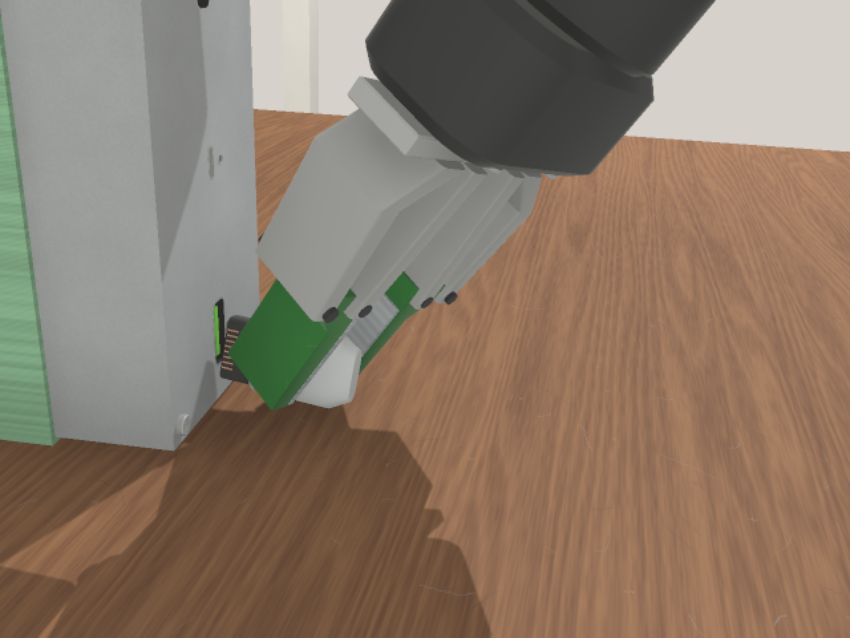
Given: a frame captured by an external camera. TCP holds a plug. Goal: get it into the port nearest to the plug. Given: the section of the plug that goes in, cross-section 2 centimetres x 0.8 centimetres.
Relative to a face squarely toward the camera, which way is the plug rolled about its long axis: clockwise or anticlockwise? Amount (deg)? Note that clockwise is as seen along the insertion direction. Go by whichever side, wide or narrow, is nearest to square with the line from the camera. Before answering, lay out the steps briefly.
Across its tip, its midline runs from (223, 376) to (233, 315)
Square to the camera, that would run from (220, 377) to (236, 315)
So it's rolled about 14° anticlockwise
Answer: Anticlockwise, 14°
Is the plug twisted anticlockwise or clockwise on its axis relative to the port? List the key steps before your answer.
Across its tip, its midline runs from (223, 376) to (233, 315)
Matched to the port, that would run from (227, 374) to (230, 317)
So it's rolled about 14° clockwise
Answer: Clockwise
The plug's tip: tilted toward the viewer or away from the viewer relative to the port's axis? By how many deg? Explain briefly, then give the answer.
If it were straight, the plug would be seen about 70° from end-on
It's seen about 68° from end-on
Its rear end leans 70 - 68 = 2° toward the viewer, so its tip points away from the viewer
Answer: Away, 2°
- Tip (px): (228, 346)
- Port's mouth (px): (219, 331)
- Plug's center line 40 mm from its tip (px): (349, 374)
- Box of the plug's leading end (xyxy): [219, 314, 237, 377]
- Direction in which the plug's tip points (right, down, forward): [-0.96, -0.21, 0.18]
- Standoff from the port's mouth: 2.9 mm
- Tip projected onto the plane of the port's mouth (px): (219, 345)
